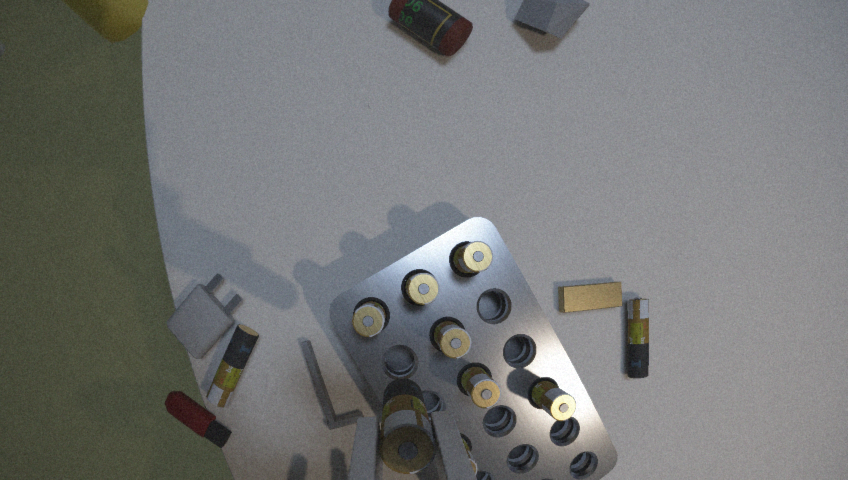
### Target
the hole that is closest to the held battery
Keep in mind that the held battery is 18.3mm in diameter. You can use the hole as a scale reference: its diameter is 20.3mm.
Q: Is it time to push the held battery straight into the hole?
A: Yes. It's lined up and straight, so guide it straight in.
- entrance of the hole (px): [399, 362]
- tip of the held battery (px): [402, 396]
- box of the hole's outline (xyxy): [384, 347, 415, 377]
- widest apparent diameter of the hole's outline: 31 px
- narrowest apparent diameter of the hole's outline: 30 px
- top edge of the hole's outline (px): [399, 347]
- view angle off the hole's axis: 12 degrees
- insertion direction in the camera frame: [-0.07, 0.09, 0.99]
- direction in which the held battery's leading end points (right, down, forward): [-0.07, 0.10, 0.99]
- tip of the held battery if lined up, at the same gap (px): [402, 396]
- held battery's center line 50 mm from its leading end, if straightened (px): [406, 434]
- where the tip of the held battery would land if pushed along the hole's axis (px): [400, 362]
